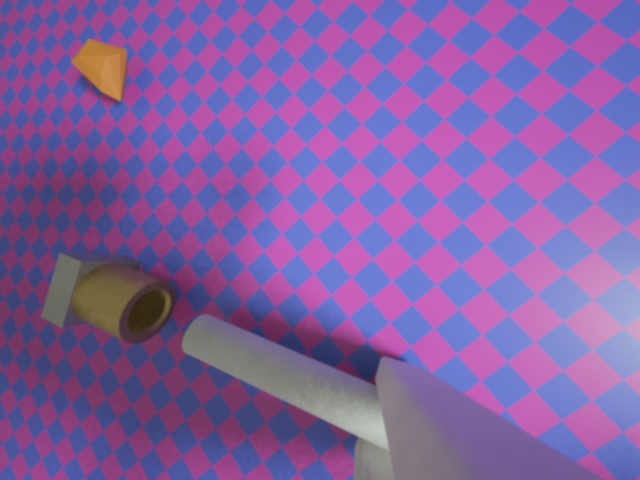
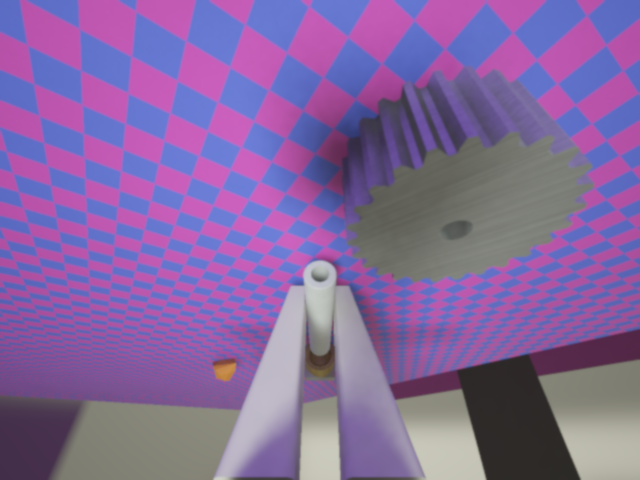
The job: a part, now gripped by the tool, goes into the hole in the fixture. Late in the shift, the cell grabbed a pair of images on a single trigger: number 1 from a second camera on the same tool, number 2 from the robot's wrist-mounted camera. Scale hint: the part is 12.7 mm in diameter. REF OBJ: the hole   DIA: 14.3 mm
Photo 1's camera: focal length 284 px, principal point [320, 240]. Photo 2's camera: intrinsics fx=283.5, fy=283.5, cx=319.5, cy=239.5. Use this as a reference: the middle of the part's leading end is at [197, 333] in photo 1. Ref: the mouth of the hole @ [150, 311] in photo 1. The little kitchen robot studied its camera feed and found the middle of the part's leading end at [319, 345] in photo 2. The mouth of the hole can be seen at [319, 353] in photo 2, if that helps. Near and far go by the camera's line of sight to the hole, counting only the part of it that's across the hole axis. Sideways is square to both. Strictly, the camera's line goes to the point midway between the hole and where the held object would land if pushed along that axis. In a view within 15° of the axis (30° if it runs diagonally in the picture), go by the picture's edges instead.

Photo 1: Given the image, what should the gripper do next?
It's lined up and straight, so slide it straight in.
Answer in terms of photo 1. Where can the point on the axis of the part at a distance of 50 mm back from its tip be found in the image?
[346, 400]
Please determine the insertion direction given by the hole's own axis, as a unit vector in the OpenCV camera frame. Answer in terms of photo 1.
[-0.92, -0.27, 0.28]
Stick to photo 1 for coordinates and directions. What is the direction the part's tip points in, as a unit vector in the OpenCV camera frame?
[-0.92, -0.27, 0.28]
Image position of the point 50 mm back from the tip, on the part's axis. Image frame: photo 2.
[319, 314]
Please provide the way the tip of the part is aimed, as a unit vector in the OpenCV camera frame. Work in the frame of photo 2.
[0.00, 0.60, 0.80]
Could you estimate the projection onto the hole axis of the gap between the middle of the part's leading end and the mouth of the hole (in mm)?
20.1 mm
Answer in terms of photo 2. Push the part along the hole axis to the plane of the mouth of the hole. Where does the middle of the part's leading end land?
[319, 353]
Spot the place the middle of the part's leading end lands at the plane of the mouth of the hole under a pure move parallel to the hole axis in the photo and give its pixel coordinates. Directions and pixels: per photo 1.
[150, 311]
